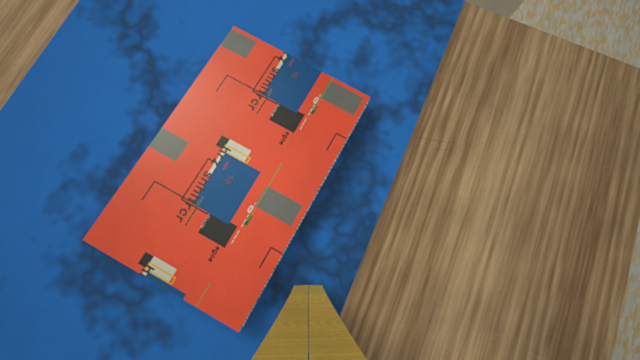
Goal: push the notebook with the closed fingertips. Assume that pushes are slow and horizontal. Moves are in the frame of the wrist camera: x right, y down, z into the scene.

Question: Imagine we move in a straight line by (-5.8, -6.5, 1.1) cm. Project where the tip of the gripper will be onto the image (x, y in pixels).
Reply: (203, 171)

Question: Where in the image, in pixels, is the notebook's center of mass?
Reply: (238, 166)

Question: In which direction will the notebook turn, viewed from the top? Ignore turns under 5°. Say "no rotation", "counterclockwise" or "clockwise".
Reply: clockwise
